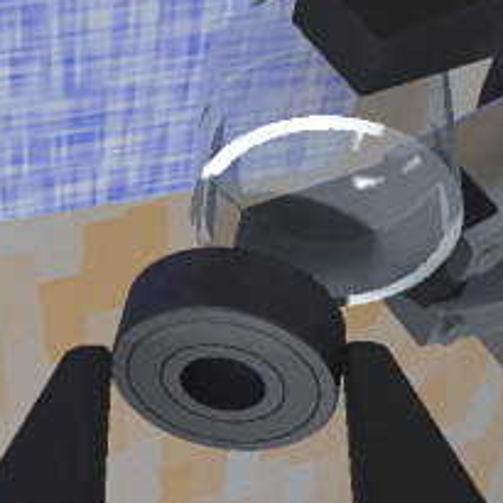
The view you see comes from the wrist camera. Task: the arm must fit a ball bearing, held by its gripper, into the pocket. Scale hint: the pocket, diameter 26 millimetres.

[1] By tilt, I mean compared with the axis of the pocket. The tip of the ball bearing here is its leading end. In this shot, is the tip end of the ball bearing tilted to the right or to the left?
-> It's tilted to the right.
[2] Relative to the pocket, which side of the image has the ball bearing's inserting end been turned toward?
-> Right
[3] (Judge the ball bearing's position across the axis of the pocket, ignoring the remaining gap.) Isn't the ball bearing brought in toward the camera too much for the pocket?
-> No
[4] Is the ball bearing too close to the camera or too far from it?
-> Too far
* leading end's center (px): (235, 323)
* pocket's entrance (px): (326, 218)
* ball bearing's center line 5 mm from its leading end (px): (228, 357)
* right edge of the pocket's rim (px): (447, 222)
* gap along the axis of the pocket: 2 mm
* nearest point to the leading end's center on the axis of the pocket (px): (326, 228)
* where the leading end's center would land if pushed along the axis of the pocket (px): (235, 312)
